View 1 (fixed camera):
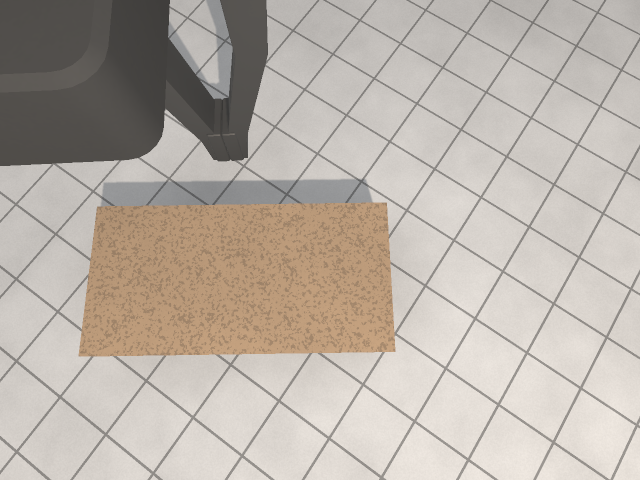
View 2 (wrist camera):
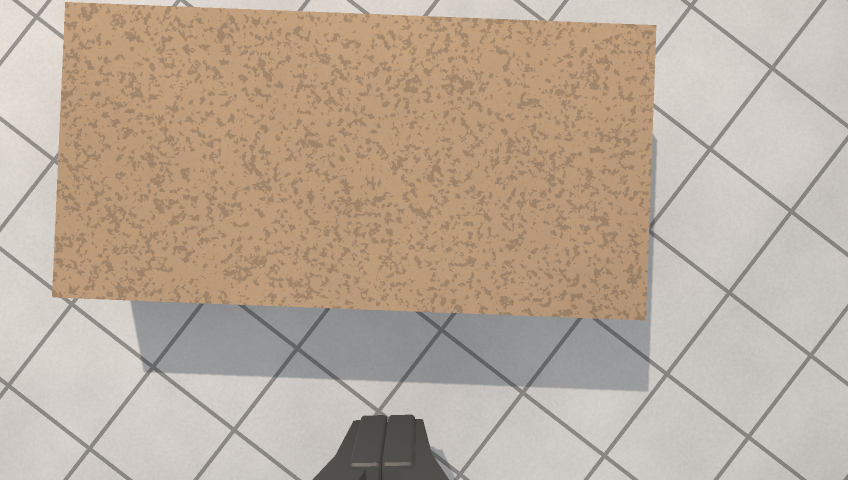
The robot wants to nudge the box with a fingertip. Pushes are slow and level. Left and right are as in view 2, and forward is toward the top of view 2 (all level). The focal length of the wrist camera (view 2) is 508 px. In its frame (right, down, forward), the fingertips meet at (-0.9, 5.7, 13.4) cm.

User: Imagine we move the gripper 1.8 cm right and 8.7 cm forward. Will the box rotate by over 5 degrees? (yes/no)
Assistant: yes

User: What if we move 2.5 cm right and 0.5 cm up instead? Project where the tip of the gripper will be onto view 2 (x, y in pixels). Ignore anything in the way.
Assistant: (485, 462)
